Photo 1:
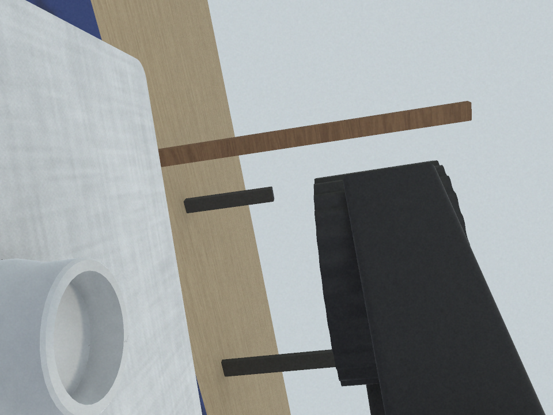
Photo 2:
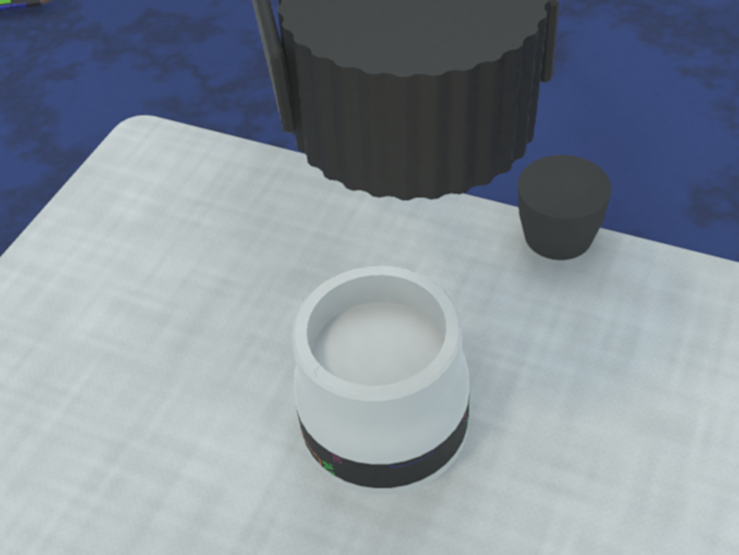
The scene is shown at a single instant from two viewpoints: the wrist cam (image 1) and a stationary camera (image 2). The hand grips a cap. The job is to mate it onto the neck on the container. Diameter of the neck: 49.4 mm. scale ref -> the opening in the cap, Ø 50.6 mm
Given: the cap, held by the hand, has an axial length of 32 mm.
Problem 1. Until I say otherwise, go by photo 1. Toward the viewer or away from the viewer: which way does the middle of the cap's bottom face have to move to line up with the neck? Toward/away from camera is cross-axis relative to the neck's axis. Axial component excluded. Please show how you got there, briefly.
Photo 1: leading end at [329, 278], neck at [93, 335]
Photo 2: leading end at [413, 117], neck at [376, 327]
Let g be the gap along the axis, d the offset away from photo 1's camera, and s the offset downward in photo 1
s ≈ -9.0 mm
In photo 1 it looks 61.1 mm out along the axis: 0.87 g + 0.5 d + 0.02 s = 61.1
In photo 2 it looks 47.5 mm out along the axis: 0.62 g - 0.57 d + 0.54 s = 47.5
Solving: g = 75.8 mm, d = -9.4 mm
=> away

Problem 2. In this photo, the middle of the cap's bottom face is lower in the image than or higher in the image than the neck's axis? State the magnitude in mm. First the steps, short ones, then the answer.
Leading end at [329, 278], neck at [93, 335]
Gap along the axis ≈ 76.0 mm
Pushed straight on, it lands at [75, 307]
Its miss has a component of 30.0 px toward the top of the picture
Scale that way ≈ 3.34 px/mm
Offset = 30.0 / 3.34 = 9.0 mm
=> 9.0 mm higher

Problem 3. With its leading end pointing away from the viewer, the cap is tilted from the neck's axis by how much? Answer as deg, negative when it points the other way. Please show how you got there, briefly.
If it were straight, the cap would be seen about 88° from end-on
It's seen about 86° from end-on
Its rear end leans 88 - 86 = 2° toward the viewer, so its leading end points away from the viewer
=> 2

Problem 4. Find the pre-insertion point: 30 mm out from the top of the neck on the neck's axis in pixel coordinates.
[184, 325]

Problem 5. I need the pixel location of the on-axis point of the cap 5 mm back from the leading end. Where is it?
[347, 276]

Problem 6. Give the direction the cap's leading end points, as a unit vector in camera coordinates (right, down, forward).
[-0.98, 0.14, 0.16]

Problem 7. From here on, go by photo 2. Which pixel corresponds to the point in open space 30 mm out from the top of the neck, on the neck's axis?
[369, 258]

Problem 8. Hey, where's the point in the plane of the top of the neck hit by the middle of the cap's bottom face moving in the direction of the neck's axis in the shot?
[420, 321]

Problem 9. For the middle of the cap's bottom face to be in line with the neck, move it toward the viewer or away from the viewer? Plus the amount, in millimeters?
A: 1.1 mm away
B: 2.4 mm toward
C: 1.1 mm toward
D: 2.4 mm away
C

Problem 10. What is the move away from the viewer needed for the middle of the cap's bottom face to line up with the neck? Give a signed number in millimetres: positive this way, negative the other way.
-1.1
